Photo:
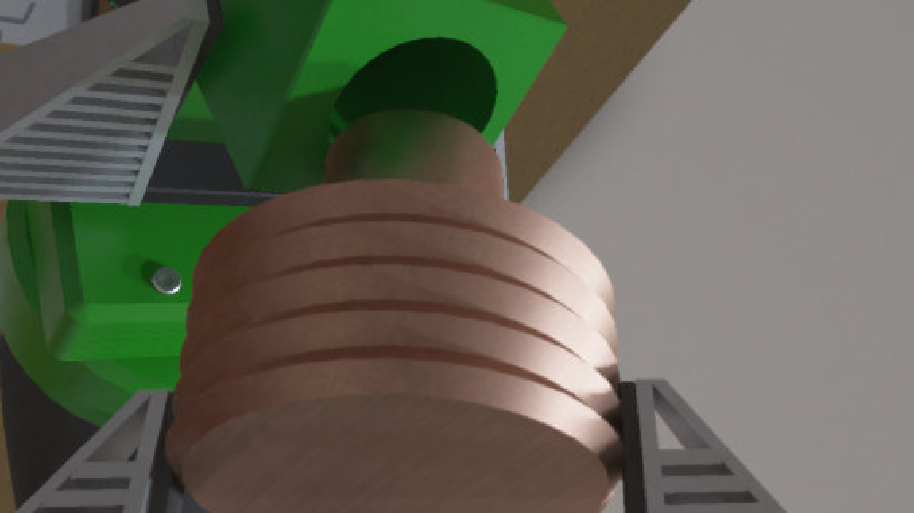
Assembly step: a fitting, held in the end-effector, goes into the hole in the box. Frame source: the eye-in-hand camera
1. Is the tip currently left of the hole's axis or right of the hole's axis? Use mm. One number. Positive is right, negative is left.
-3.8

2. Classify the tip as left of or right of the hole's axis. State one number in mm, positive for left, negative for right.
3.8

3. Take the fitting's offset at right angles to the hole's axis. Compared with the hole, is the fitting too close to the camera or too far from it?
Too far

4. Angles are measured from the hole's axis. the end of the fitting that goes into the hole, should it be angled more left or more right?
left
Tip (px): (415, 169)
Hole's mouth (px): (415, 115)
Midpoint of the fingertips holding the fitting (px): (405, 393)
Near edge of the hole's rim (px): (380, 53)
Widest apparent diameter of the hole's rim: 181 px
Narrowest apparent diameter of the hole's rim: 130 px
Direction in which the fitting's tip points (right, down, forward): [-0.02, -0.89, 0.45]
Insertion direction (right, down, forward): [-0.44, -0.80, 0.41]
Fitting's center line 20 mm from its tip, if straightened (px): (474, 274)
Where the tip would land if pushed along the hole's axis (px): (401, 145)
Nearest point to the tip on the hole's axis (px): (430, 140)
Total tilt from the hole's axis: 25°
